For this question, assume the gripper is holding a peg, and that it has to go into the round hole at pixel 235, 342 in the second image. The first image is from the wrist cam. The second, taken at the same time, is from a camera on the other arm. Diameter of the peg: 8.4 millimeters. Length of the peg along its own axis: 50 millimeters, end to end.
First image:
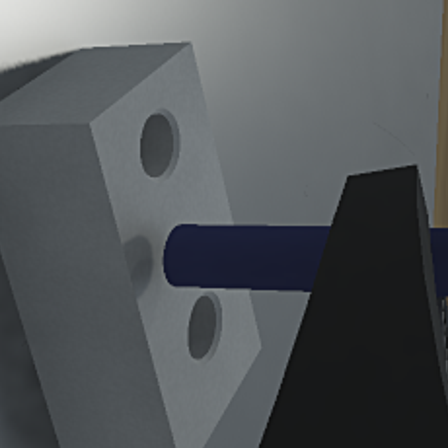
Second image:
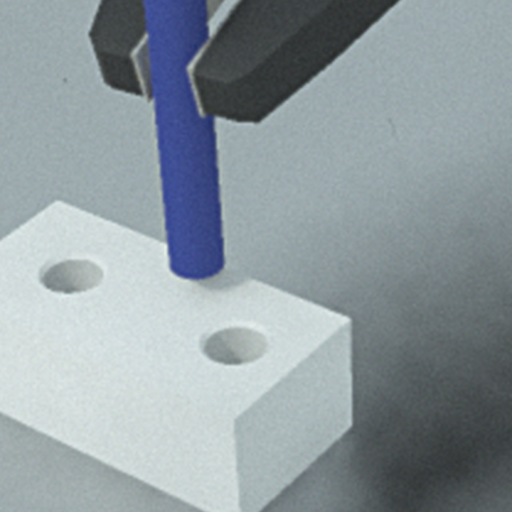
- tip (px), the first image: [179, 255]
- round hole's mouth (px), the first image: [160, 145]
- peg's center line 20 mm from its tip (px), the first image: [310, 258]
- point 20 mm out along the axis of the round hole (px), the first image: [285, 143]
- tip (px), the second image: [196, 263]
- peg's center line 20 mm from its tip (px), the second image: [187, 147]
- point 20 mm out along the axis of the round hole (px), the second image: [228, 226]
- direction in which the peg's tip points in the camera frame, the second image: [0.06, 0.73, 0.68]
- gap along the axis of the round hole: 4.2 mm
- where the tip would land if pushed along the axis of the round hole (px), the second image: [198, 286]
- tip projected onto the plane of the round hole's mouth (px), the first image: [153, 254]
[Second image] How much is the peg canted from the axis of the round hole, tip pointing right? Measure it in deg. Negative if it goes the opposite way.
0.0
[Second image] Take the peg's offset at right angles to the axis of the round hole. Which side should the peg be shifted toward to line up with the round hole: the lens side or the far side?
the lens side
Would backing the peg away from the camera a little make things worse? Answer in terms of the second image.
Yes
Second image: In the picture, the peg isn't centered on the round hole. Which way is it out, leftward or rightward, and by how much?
Leftward, 4.8 mm
